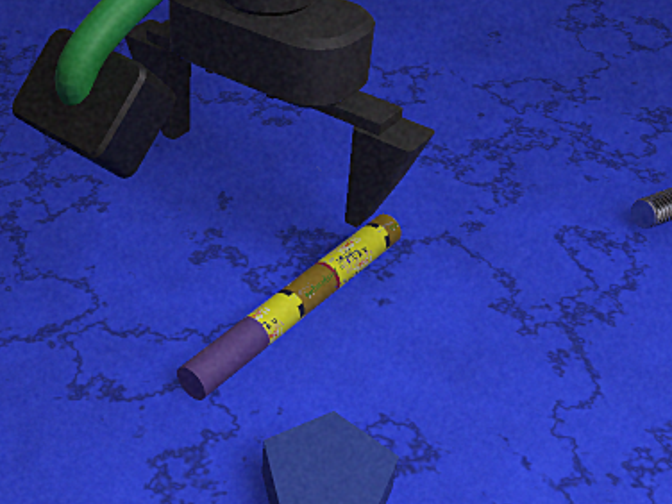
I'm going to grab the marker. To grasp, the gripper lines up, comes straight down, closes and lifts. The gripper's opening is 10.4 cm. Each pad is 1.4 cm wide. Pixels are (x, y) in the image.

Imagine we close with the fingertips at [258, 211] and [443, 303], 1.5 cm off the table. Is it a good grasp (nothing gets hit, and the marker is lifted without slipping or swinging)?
No.
